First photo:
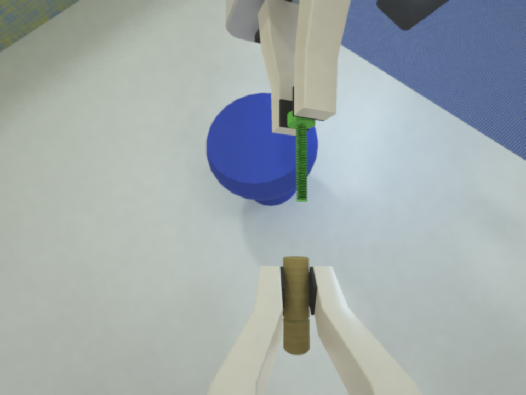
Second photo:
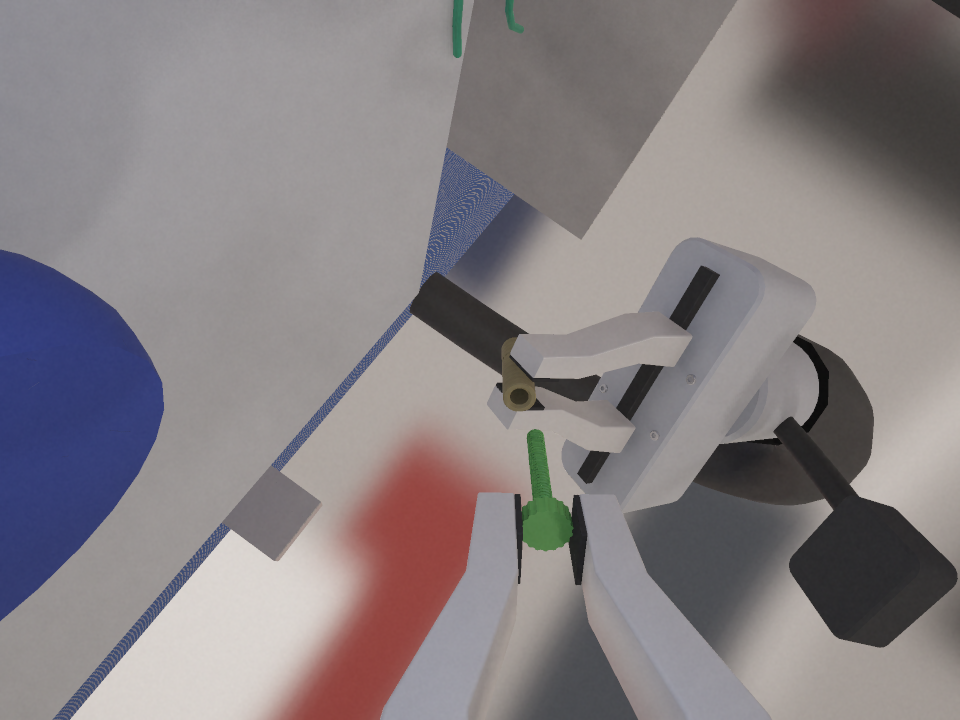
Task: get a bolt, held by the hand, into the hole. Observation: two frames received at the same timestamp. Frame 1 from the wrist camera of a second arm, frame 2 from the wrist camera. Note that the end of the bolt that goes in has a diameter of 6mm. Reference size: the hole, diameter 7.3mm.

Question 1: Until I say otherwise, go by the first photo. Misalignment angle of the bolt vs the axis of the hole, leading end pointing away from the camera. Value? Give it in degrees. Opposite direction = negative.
0.0

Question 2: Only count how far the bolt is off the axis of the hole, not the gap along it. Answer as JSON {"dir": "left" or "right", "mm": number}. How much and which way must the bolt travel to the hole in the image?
{"dir": "left", "mm": 3}

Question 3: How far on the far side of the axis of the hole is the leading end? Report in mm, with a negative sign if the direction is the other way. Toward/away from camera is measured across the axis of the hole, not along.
-3
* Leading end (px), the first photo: [301, 201]
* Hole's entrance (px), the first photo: [295, 257]
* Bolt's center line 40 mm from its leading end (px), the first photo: [301, 124]
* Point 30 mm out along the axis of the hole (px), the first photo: [295, 197]
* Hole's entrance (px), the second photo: [519, 398]
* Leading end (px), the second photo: [535, 435]
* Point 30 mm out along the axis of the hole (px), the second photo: [523, 442]
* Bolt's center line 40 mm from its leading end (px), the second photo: [544, 518]
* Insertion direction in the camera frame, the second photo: [0.01, -0.45, 0.89]
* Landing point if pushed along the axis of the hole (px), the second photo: [530, 394]
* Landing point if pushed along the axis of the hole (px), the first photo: [302, 257]
